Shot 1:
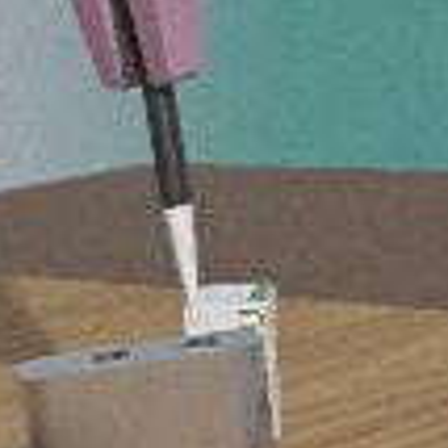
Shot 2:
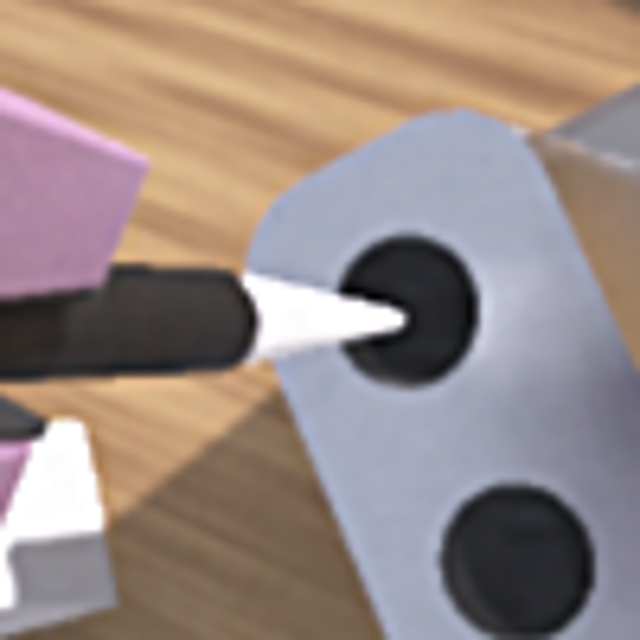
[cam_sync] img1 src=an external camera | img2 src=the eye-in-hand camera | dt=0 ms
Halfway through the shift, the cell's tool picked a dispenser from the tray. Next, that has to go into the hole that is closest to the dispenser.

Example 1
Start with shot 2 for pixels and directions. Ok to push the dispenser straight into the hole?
Yes. It's lined up and straight, so guide it straight in.
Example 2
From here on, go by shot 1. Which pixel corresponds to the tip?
x=198, y=335
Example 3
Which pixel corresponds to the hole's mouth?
x=202, y=342
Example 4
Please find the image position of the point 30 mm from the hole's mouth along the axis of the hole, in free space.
x=182, y=193
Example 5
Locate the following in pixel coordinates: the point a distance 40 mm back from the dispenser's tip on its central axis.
x=165, y=135
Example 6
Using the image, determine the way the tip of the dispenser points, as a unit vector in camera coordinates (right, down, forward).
[0.19, 0.95, 0.26]
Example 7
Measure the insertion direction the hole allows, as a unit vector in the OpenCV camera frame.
[0.16, 0.95, 0.28]
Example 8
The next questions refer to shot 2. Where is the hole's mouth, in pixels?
x=405, y=311
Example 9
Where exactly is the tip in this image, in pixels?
x=392, y=320
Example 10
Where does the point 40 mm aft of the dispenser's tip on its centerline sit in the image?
x=100, y=320
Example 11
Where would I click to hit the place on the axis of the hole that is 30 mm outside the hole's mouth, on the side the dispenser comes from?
x=204, y=292
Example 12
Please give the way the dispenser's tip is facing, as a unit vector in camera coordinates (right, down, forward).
[0.53, 0.00, 0.85]
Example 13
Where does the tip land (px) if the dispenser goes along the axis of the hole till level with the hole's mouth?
x=401, y=321
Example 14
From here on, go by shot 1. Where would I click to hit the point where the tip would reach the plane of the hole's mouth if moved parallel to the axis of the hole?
x=199, y=342
